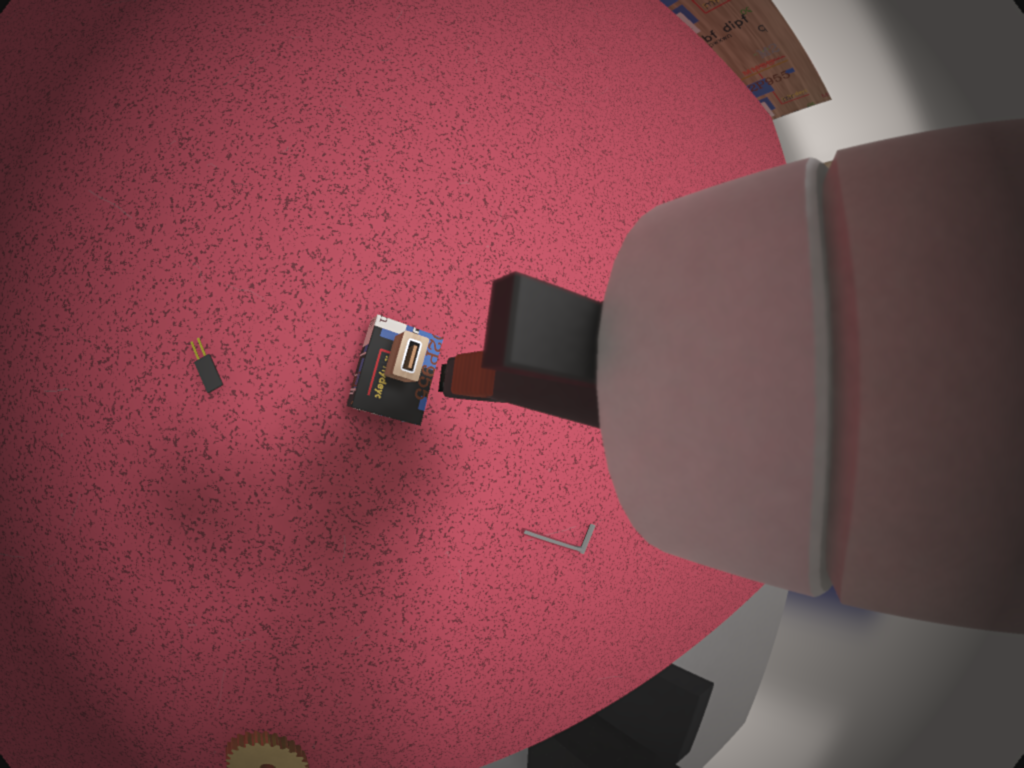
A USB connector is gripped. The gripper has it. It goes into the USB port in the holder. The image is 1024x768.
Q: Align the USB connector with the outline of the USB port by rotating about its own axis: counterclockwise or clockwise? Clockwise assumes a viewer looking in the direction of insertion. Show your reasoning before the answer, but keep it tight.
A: Across its tip, its midline runs from (442, 392) to (446, 364)
Matched to the USB port, that would run from (440, 392) to (447, 365)
So it's rolled about 8° counterclockwise
Final answer: clockwise
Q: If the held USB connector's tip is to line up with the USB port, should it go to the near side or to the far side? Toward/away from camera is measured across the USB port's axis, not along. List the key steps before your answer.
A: Tip at (444, 378), USB port at (411, 355)
Gap along the axis ≈ 1.3 mm
Pushed straight in, it lands at (443, 378)
Its miss has a component of 27.7 px to the far side
Scale that way ≈ 2.21 px/mm
Offset = 27.7 / 2.21 = 12.5 mm
Final answer: near side
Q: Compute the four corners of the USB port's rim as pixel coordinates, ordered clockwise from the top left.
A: (409, 339), (420, 343), (412, 372), (401, 368)
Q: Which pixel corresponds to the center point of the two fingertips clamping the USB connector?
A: (492, 380)
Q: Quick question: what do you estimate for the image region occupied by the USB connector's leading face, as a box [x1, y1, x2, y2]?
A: [437, 363, 450, 393]
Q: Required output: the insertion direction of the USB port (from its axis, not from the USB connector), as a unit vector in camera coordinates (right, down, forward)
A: [-0.54, 0.02, 0.84]
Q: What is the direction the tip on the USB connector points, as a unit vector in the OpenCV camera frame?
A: [-0.54, 0.00, 0.84]
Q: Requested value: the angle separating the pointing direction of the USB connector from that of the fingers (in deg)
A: 0°
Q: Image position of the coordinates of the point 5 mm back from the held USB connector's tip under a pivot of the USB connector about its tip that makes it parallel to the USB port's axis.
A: (448, 378)
